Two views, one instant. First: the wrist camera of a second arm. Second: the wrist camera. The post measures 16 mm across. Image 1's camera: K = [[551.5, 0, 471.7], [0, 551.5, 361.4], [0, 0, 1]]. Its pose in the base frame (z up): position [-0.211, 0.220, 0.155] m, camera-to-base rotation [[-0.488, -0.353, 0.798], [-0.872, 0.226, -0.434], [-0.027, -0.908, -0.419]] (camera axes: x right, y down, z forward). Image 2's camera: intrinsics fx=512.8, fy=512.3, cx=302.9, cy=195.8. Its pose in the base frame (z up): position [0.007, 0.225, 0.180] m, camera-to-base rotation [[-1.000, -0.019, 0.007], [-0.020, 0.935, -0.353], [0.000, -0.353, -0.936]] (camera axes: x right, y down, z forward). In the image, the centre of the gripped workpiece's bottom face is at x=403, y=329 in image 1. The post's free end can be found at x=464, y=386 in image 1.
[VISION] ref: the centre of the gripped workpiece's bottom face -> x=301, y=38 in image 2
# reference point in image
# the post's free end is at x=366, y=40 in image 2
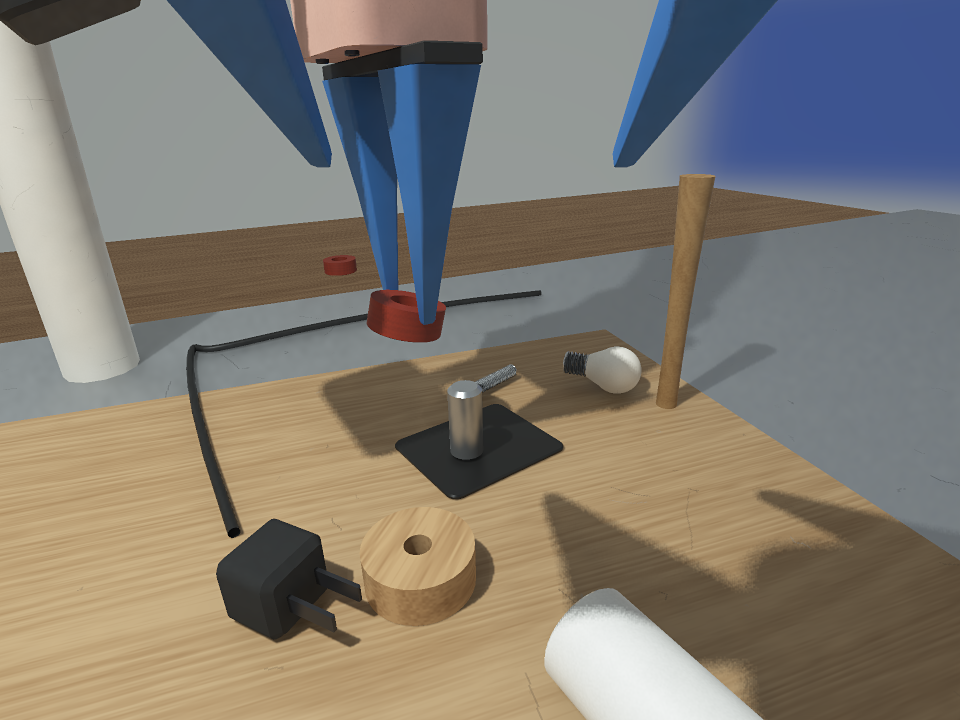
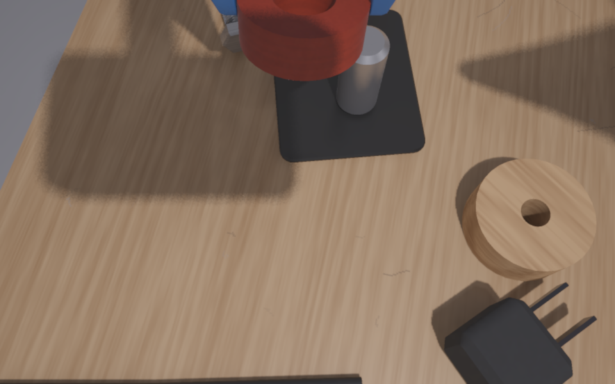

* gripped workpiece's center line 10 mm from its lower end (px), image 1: x=407, y=308
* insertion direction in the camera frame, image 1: [0.03, 0.91, 0.42]
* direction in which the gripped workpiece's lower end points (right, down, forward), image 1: [-0.20, 0.92, 0.34]
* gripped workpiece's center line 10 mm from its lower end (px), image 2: x=303, y=6
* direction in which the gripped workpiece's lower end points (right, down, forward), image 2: [-0.05, 0.57, 0.82]
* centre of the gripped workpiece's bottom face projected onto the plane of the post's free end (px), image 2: x=301, y=88
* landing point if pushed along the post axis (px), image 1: x=408, y=378

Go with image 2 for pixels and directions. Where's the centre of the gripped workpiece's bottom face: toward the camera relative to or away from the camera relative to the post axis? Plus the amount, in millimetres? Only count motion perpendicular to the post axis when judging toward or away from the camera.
toward, 20.6 mm

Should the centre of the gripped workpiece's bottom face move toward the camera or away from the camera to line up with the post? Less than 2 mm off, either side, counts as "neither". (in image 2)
away

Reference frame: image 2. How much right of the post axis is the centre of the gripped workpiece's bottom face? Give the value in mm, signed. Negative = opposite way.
-19.5

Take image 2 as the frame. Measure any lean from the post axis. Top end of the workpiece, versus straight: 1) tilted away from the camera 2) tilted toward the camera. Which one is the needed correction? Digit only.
2

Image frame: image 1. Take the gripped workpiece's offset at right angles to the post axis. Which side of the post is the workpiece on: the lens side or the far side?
the far side

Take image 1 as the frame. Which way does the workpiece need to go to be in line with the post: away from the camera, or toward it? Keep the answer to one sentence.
It needs to go toward the camera.
